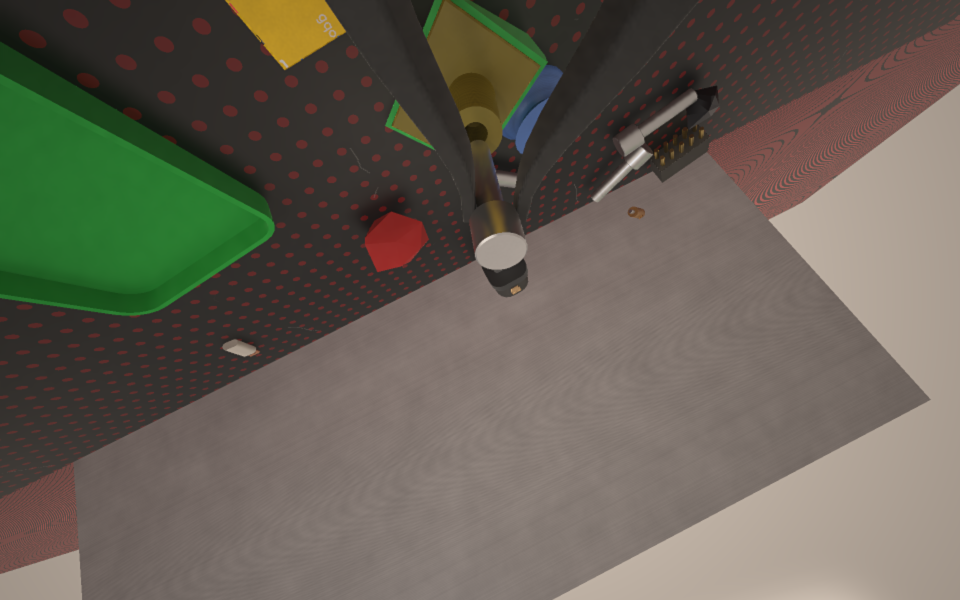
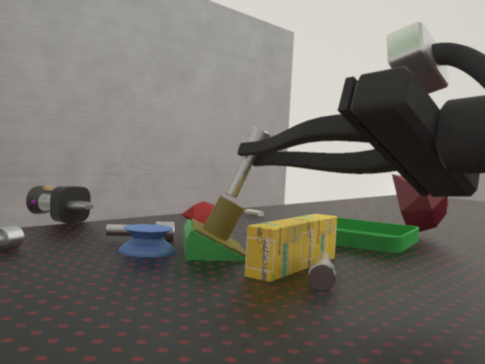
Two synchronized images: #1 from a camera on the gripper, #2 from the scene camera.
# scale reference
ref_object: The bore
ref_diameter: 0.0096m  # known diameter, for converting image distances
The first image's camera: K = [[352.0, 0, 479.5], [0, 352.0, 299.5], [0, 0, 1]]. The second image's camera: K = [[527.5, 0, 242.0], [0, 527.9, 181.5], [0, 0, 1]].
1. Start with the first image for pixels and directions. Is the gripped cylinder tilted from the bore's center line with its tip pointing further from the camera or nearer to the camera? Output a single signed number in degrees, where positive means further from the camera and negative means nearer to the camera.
-0.6
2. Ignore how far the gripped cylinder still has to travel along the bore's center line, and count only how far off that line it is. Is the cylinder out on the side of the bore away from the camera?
Yes
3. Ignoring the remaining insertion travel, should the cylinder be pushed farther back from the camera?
No.
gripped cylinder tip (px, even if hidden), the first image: (477, 150)
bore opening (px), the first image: (475, 134)
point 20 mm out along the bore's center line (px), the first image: (479, 165)
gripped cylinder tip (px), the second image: (231, 195)
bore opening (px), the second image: (232, 202)
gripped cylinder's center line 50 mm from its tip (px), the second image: (259, 135)
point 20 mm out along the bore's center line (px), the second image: (245, 178)
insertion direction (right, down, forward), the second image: [-0.47, 0.88, -0.01]
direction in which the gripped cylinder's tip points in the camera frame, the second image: [-0.43, 0.90, 0.03]
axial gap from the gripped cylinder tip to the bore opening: 4 mm
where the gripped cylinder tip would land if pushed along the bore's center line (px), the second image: (228, 199)
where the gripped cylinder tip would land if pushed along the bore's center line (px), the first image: (476, 145)
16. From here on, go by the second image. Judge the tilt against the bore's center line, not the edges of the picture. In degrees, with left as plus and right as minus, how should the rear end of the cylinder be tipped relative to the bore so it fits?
-3.0°
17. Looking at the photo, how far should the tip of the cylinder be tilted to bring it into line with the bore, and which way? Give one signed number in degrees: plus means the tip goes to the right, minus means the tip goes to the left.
-3.0°
